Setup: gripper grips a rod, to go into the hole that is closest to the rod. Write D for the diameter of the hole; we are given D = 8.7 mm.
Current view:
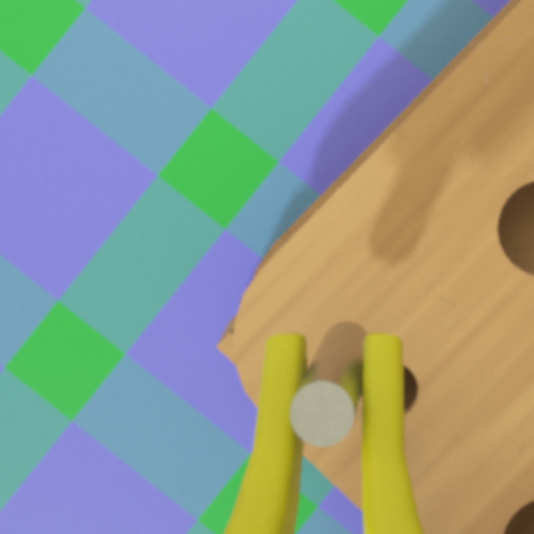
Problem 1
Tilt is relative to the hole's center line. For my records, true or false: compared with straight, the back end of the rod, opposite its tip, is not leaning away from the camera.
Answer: True
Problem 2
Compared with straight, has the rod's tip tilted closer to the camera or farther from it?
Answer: Farther from the camera.
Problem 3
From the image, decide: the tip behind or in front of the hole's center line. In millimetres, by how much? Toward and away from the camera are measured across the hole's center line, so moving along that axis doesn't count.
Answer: 9.3 mm in front
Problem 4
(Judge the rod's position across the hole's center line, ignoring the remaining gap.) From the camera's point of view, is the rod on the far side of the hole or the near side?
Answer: The near side
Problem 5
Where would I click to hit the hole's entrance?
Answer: (389, 390)
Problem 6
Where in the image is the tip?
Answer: (346, 347)
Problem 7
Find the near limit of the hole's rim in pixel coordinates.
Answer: (390, 361)
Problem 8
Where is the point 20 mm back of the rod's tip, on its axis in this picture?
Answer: (333, 383)
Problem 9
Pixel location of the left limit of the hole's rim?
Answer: (360, 389)
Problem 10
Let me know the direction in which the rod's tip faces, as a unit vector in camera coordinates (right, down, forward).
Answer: [0.04, 0.06, 1.00]
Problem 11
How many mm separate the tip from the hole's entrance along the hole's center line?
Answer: 10.2 mm
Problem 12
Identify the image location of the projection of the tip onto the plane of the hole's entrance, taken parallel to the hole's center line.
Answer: (349, 326)
